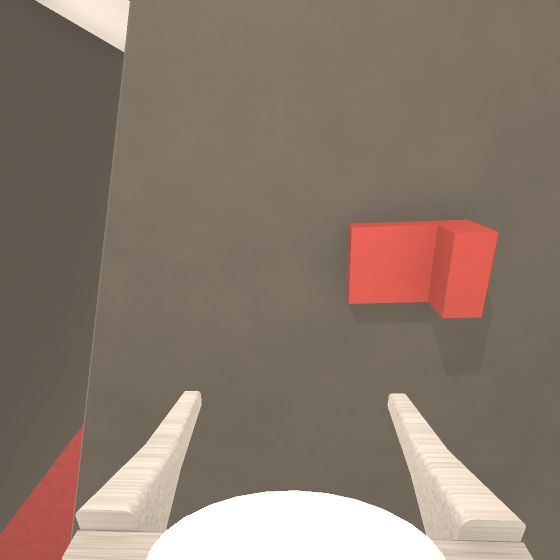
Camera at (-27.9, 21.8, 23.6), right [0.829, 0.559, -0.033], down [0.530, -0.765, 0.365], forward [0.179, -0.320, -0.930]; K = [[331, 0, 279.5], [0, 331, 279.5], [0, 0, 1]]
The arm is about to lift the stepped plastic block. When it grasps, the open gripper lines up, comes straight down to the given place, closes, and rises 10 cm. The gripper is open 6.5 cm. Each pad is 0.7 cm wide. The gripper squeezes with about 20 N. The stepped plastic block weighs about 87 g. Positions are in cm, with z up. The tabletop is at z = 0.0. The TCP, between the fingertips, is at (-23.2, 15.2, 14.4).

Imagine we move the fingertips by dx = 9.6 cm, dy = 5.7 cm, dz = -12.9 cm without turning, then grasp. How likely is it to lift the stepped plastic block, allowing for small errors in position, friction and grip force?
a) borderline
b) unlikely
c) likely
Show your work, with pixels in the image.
Open fingertips: (403, 283) and (497, 283)
Their height above the table: 1.5 cm
Way in: clear.
The fingers overlap it by 2.3 cm from their tips.
Width at the pads: 2.4 cm
Once gripped, the pads press on it head-on.
Weight: about 87 g
Center of mass: (425, 265), 2.2 cm horizontally from the middle of where it's gripped
The pads can hold that.
Answer: c

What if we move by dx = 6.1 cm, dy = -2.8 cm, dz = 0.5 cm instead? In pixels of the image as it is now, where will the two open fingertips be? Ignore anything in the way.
(296, 523) and (463, 527)
